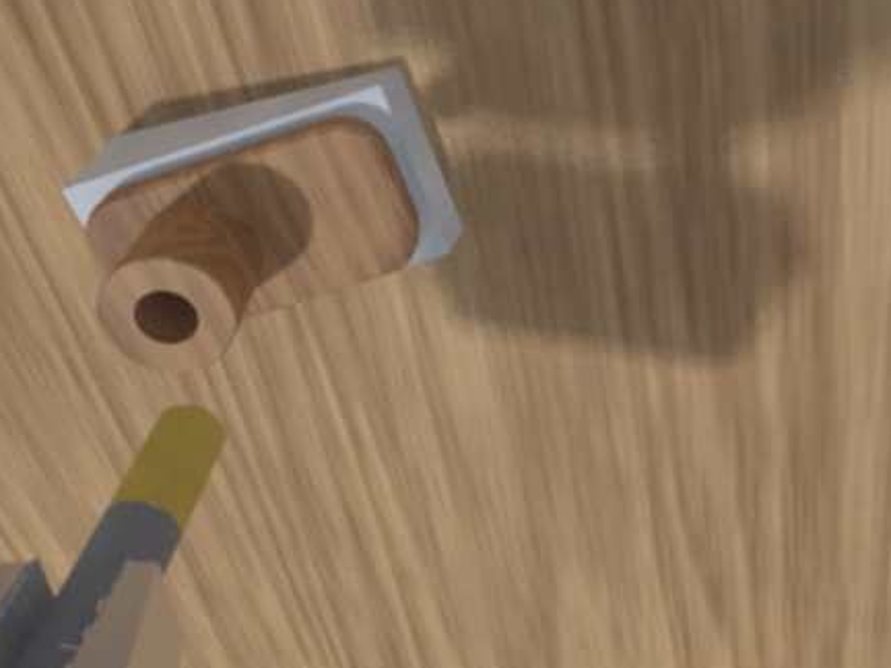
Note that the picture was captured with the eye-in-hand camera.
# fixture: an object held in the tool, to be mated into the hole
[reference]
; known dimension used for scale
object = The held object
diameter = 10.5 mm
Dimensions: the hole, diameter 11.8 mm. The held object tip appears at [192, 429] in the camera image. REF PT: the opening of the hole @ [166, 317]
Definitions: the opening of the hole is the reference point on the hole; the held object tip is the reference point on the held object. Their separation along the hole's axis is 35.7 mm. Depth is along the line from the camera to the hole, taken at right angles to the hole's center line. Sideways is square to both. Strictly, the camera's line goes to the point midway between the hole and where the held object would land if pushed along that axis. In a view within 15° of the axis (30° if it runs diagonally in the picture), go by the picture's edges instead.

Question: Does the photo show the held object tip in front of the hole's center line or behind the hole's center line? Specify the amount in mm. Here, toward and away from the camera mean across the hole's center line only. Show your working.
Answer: Tip at [192, 429], hole at [166, 317]
Gap along the axis ≈ 35.7 mm
Pushed straight in, it lands at [246, 307]
Its miss has a component of 40.5 px toward the viewer
Scale that way ≈ 4.51 px/mm
Offset = 40.5 / 4.51 = 9.0 mm
Answer: In front, 9.0 mm
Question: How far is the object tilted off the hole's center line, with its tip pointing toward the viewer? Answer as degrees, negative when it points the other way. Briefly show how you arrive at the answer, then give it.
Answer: Tip at [192, 429]
30 mm back along its center line: [105, 599]
If it were straight, that would be at [123, 586]
The difference has a component of 19.8 px away from the viewer
At about 6.01 px/mm, that's 19.8 / 6.01 = 3.3 mm
Its back end leans asin(3.3 / 30) = 6° that way, so its tip points toward the viewer
Answer: +6
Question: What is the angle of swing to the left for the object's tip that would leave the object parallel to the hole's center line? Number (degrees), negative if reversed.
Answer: +2
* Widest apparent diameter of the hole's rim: 66 px
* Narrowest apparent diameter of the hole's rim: 52 px
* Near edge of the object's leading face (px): [204, 407]
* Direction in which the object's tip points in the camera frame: [0.02, -0.50, 0.87]
